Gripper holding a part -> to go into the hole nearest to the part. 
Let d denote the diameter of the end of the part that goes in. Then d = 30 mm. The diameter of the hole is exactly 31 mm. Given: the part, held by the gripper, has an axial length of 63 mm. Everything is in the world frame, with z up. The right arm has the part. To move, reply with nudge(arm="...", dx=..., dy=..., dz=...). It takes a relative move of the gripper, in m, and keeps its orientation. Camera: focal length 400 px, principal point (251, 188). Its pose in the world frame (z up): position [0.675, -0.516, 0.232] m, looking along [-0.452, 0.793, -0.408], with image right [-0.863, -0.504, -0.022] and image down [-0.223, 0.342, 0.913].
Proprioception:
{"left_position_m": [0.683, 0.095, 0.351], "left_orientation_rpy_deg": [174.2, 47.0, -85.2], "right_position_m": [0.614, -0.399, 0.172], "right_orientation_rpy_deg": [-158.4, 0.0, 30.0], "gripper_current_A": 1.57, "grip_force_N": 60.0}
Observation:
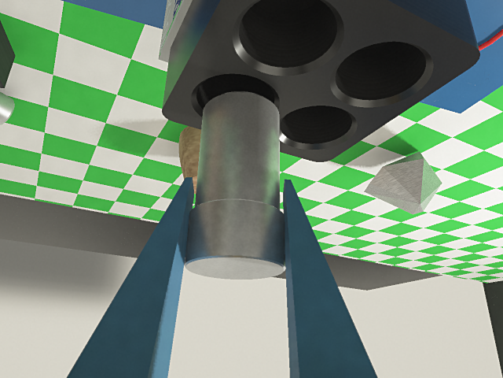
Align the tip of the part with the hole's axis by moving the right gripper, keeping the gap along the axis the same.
nudge(arm="right", dx=0.003, dy=0.000, dz=0.000)
